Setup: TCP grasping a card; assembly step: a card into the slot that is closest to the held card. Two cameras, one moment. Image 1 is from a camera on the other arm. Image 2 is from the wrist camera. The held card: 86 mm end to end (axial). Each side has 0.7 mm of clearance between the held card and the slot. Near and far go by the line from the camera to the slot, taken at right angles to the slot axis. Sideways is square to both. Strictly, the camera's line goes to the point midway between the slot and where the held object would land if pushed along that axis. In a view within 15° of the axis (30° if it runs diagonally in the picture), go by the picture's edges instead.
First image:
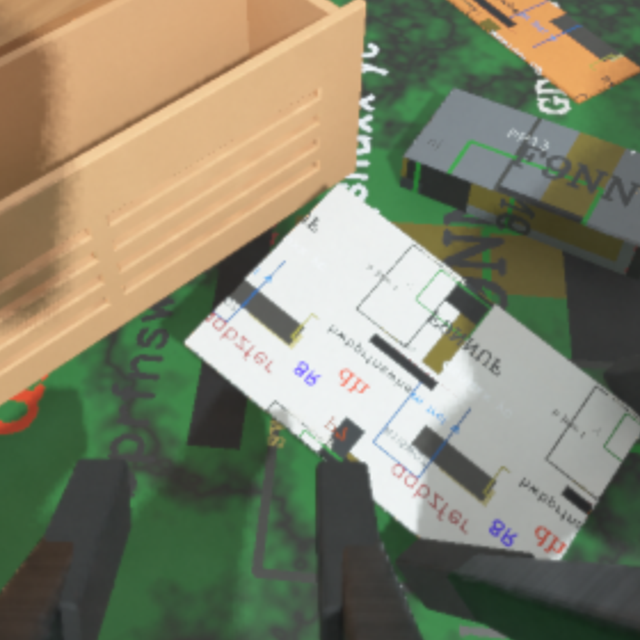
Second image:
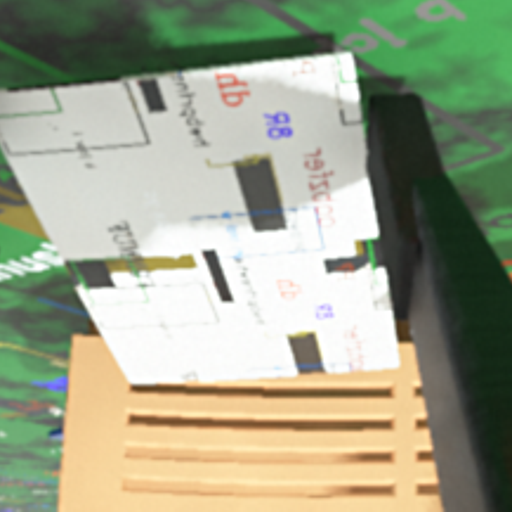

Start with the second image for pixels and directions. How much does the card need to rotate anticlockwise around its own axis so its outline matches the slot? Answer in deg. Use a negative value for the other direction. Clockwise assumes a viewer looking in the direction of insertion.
-1
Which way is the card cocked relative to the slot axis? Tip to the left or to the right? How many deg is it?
right, 11°
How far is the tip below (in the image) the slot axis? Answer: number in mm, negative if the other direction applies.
-0.3
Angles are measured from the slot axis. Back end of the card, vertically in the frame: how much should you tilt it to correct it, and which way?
16°, down
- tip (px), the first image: (265, 259)
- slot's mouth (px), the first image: (226, 224)
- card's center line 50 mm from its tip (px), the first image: (447, 404)
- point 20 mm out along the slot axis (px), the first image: (285, 275)
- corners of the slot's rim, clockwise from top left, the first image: (125, 285), (317, 162), (317, 169), (127, 292)
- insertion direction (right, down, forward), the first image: [-0.65, -0.60, 0.46]
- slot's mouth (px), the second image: (261, 389)
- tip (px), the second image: (262, 375)
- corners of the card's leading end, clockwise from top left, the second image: (138, 379), (391, 363), (391, 367), (137, 383)
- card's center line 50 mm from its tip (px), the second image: (209, 230)
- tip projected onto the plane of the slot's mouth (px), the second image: (261, 388)
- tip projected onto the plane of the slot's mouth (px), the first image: (226, 225)
